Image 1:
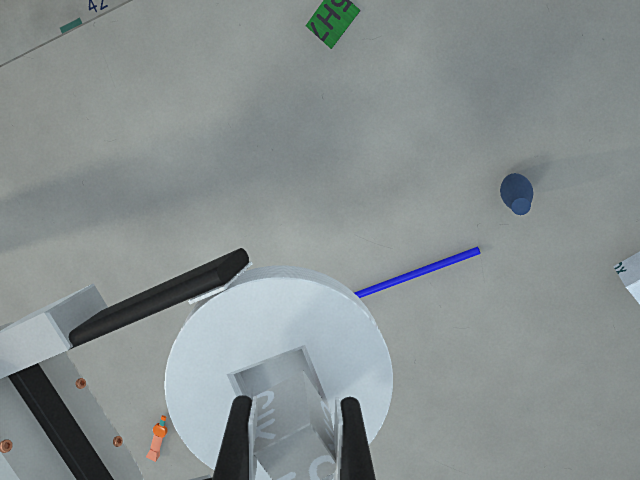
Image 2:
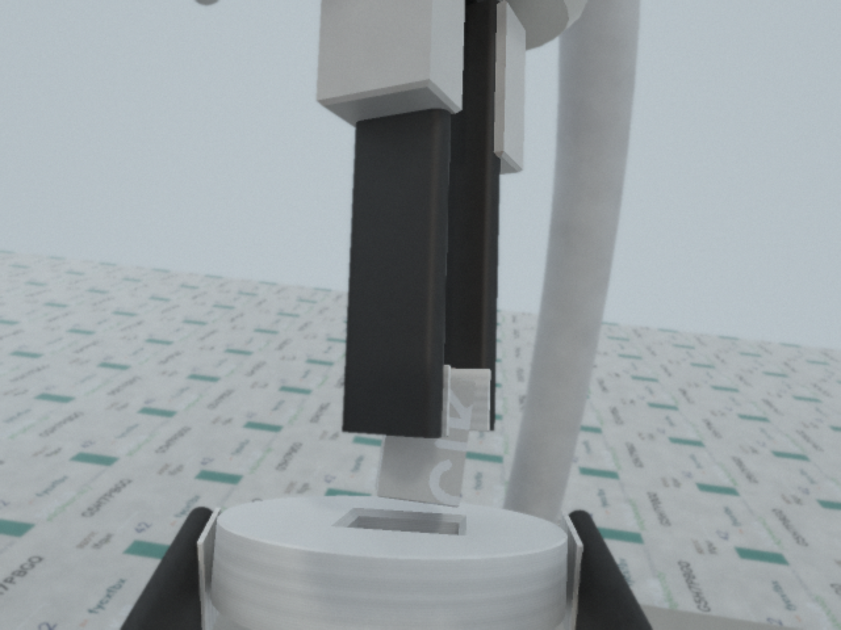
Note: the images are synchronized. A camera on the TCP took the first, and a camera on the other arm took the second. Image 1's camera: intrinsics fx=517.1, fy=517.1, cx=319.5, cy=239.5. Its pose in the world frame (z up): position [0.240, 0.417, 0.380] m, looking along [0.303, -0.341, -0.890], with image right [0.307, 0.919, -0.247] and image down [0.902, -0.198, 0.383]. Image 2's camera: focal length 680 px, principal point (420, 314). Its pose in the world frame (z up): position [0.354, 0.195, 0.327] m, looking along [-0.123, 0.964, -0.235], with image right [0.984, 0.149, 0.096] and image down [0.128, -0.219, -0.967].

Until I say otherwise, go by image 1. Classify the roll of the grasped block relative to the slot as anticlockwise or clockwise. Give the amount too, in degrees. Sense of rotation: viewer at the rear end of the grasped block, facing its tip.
Anticlockwise, 9 degrees
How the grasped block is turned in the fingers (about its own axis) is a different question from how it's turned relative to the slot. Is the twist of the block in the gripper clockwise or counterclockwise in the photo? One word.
counterclockwise
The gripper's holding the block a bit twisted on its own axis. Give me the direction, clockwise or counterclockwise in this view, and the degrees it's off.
Counterclockwise, 31°
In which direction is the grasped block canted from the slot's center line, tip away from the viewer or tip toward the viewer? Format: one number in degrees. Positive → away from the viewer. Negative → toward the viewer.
-5
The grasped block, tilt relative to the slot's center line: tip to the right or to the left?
Left
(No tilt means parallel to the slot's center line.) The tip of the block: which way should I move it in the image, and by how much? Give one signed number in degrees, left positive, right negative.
-2°
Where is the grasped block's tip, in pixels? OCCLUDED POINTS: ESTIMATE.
(292, 403)
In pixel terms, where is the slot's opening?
(280, 394)
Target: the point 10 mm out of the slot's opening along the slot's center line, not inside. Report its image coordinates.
(280, 410)
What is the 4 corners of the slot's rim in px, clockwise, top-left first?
(233, 376), (301, 350), (326, 412), (260, 437)
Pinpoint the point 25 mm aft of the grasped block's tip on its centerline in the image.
(297, 453)
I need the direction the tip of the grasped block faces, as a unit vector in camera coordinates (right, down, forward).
[-0.10, -0.28, 0.95]
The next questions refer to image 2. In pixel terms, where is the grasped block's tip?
(414, 496)
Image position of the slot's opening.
(404, 520)
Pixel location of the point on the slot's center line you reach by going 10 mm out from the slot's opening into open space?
(406, 475)
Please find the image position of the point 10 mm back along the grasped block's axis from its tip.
(420, 453)
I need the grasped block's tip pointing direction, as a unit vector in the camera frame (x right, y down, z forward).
[-0.14, 0.98, -0.13]
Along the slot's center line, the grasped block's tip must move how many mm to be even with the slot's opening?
5 mm
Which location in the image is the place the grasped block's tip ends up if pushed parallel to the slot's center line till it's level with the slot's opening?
(413, 518)
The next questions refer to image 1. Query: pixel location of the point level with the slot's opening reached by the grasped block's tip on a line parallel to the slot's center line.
(292, 395)
